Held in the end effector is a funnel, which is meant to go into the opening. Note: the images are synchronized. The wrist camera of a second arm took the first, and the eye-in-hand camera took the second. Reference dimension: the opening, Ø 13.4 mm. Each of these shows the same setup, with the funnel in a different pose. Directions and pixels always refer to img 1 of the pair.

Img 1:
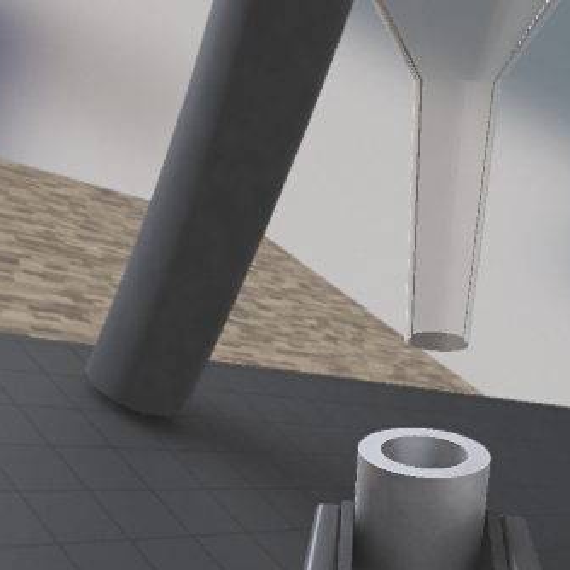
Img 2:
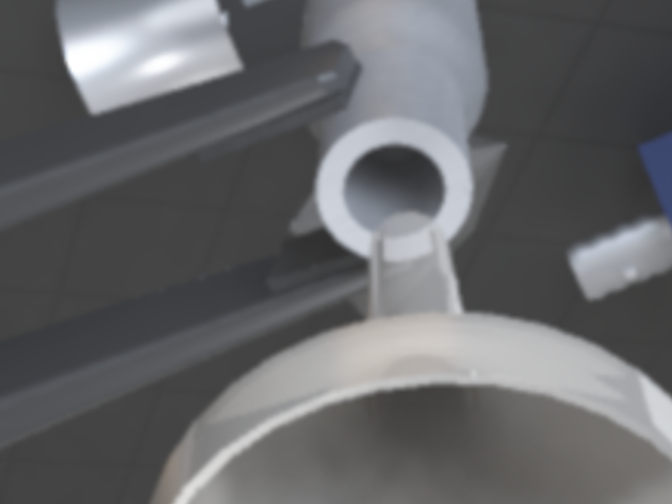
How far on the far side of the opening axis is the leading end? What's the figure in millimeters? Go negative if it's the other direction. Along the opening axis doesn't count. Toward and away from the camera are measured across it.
+1
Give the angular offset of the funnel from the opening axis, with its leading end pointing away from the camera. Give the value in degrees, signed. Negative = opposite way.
-1
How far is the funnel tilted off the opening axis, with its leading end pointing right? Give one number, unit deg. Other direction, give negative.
0

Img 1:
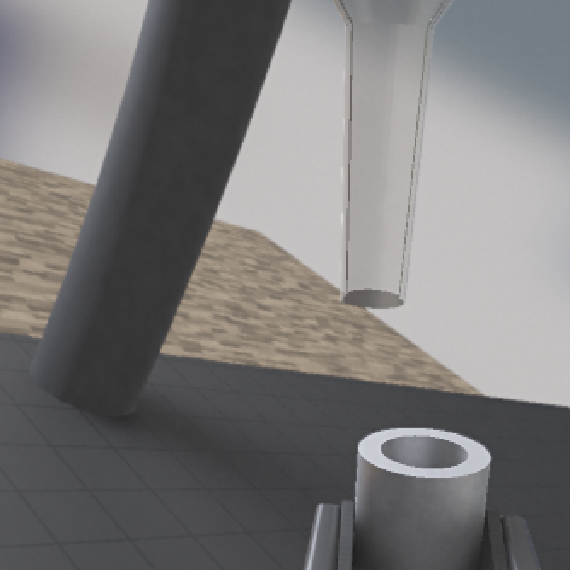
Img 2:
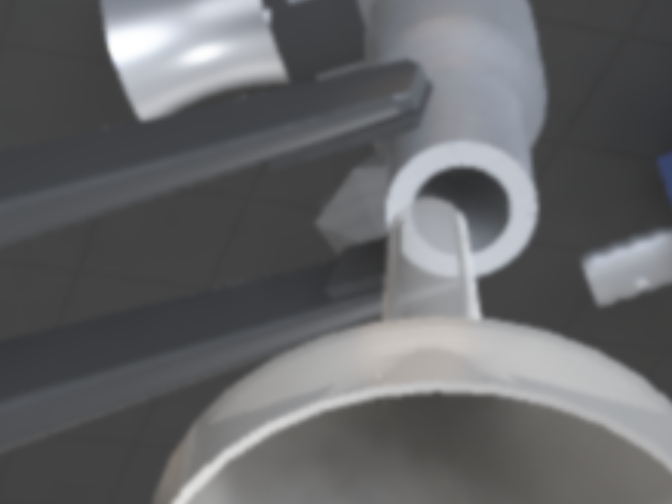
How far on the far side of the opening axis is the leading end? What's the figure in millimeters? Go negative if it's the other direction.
-2
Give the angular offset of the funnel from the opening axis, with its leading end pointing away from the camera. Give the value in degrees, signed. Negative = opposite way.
0
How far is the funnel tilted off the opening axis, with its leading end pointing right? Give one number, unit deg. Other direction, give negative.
0

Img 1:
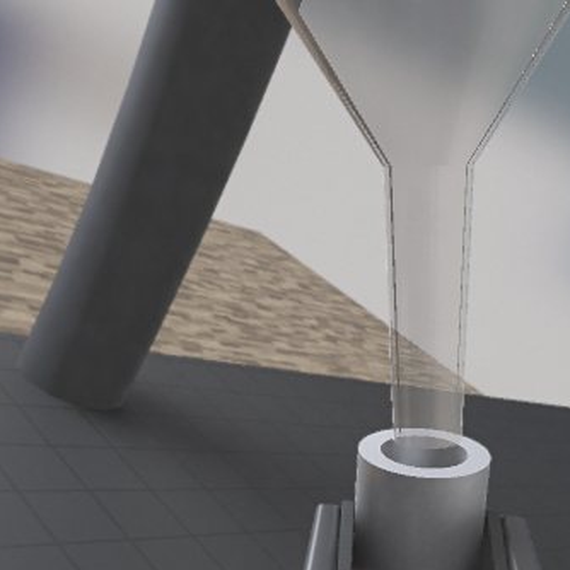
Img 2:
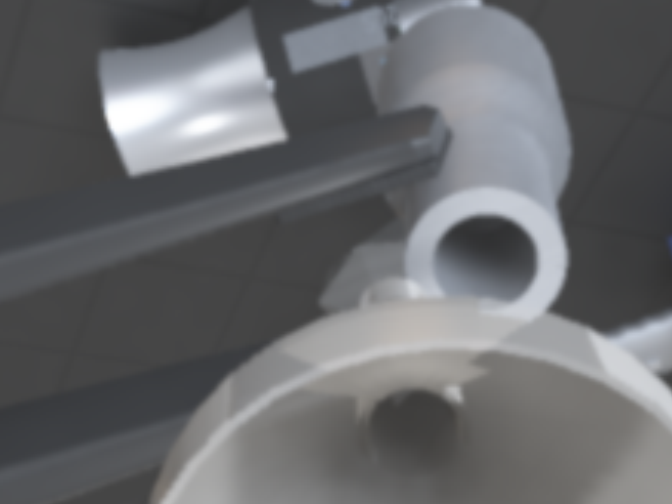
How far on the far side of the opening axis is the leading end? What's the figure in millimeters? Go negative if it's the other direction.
-12
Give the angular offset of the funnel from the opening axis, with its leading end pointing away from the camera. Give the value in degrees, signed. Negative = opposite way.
-5
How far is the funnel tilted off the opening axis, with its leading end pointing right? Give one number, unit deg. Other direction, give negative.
+4
